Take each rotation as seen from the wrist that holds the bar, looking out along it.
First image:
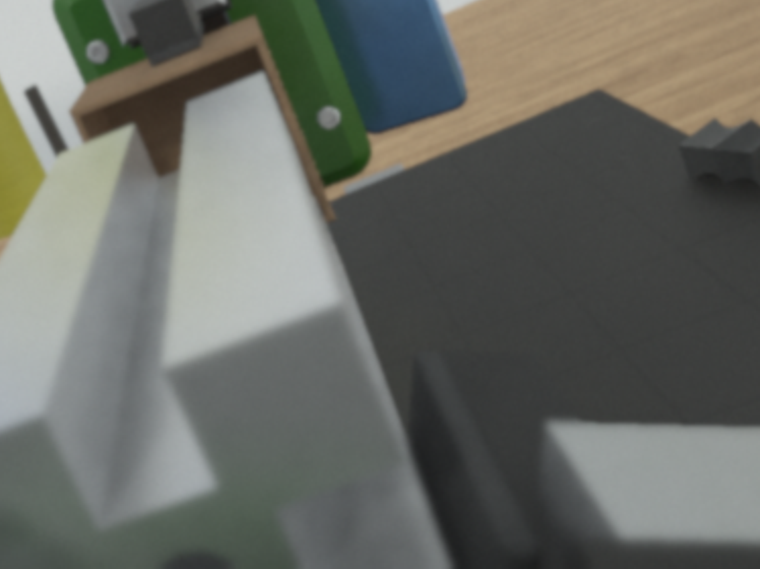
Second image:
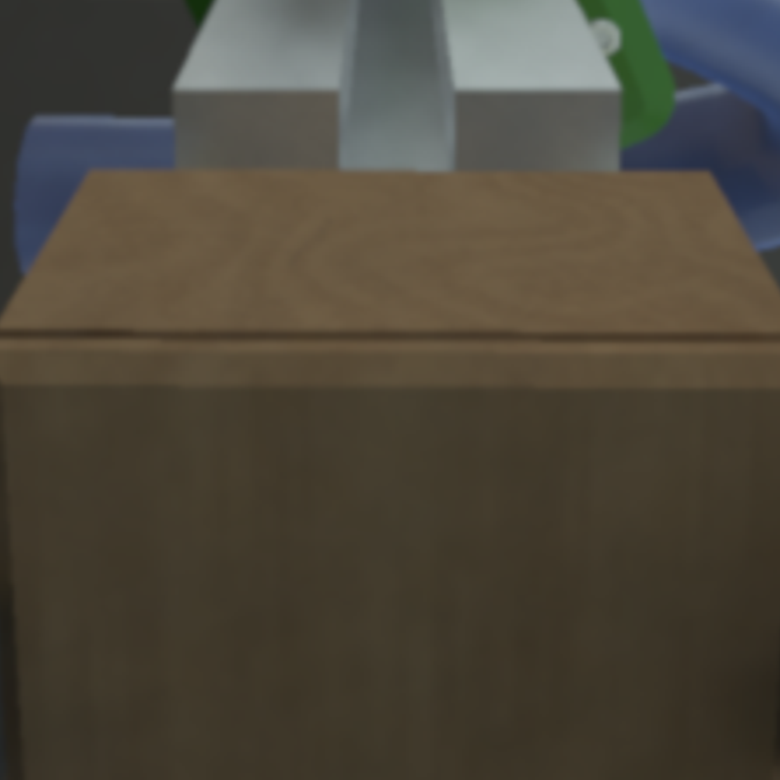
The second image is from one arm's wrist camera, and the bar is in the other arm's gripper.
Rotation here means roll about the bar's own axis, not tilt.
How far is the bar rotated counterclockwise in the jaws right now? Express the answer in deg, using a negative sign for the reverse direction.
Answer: +23.5

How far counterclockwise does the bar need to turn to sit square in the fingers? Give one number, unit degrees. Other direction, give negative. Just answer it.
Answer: -23.5
